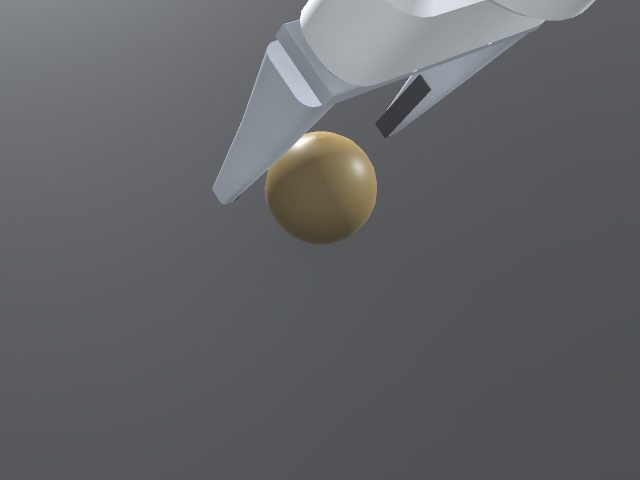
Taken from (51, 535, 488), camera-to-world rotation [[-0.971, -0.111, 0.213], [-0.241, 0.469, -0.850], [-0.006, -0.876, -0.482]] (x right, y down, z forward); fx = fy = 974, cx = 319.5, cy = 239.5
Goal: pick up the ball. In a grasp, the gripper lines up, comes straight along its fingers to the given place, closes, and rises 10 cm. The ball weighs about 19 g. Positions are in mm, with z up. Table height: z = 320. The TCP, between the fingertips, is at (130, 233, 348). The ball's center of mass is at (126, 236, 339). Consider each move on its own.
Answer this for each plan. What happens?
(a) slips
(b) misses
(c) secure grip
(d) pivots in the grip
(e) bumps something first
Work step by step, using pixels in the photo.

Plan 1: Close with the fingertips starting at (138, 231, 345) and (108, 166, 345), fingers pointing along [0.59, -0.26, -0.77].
Open fingertips: (290, 164) and (404, 106)
Their height above the table: 25 mm
Way in: a finger hits the ball at (325, 139).
Answer: e

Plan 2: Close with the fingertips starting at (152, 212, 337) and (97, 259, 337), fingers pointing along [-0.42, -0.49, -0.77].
Open fingertips: (269, 161) and (390, 234)
Their height above the table: 17 mm
Way in: clear.
The fingers overlap it by 23 mm from their tips.
Width at the pads: 38 mm
Once gripped, the pads press on it head-on.
Weight: about 19 g
Center of mass: (321, 188)
The pads can hold that.
Answer: c

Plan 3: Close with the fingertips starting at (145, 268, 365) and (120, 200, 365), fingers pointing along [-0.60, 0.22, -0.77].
Open fingertips: (237, 151) and (358, 85)
Their height above the table: 45 mm
Way in: clear.
Between the pads: nothing. They close 6 mm short of it.
Answer: b

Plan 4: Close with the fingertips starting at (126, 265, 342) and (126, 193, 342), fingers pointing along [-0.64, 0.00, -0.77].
Open fingertips: (300, 216) and (347, 133)
Their height above the table: 22 mm
Way in: clear.
The fingers overlap it by 17 mm from their tips.
Width at the pads: 38 mm
Once gripped, the pads press on it about 10° from head-on.
Weight: about 19 g
Center of mass: (321, 188)
The pads can hold that.
Answer: c

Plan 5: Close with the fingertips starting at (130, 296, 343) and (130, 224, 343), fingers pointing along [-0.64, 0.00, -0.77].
Open fingertips: (259, 260) and (317, 162)
Their height above the table: 23 mm
Way in: a finger hits the ball at (304, 141).
Answer: e

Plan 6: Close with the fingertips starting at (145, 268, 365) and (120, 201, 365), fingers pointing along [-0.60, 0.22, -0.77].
Open fingertips: (237, 152) and (358, 86)
Their height above the table: 45 mm
Way in: clear.
Between the pads: nothing. They close 6 mm short of it.
Answer: b
